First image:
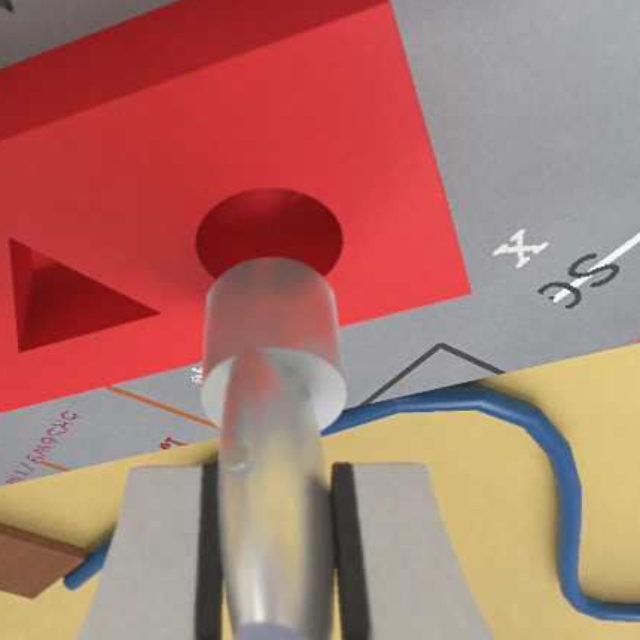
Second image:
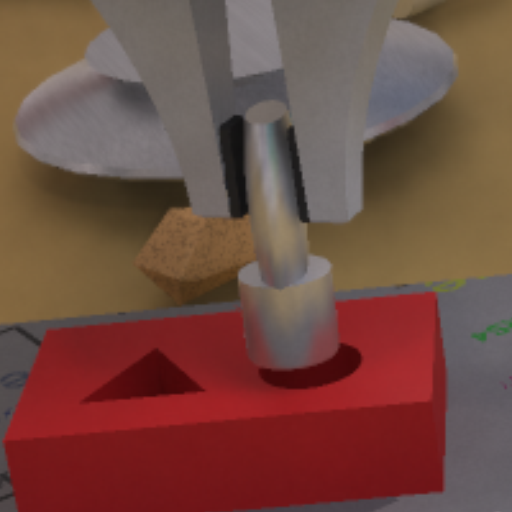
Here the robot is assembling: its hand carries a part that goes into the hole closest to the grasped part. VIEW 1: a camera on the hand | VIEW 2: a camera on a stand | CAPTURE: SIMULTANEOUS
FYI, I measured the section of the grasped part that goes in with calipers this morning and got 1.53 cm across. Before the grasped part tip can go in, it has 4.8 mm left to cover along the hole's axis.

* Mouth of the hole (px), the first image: [269, 245]
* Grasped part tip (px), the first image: [270, 304]
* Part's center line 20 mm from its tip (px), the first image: [275, 442]
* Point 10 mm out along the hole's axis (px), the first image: [271, 308]
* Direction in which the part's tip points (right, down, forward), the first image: [0.00, -0.67, 0.74]
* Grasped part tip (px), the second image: [293, 352]
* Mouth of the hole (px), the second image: [310, 364]
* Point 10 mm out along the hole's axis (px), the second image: [302, 310]
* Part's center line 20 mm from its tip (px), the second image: [280, 237]
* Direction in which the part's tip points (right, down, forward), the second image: [0.09, 0.94, 0.32]
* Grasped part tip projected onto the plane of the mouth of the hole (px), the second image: [298, 378]
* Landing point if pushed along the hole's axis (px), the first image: [269, 275]

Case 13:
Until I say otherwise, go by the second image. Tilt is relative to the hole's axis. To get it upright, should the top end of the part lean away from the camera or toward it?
toward

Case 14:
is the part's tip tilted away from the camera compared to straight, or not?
no

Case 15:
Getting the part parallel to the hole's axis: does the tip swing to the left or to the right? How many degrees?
Right, 2.1°

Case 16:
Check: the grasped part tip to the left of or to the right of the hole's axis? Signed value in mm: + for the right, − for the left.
-2

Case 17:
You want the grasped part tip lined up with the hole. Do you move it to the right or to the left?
Right

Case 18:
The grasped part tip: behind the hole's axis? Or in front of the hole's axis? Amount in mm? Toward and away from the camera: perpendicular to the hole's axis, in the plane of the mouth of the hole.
In front, 4 mm

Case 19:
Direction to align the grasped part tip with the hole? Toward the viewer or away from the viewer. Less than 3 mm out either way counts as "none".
Away

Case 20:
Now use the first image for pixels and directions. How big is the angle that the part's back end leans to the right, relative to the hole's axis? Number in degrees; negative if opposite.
0.2
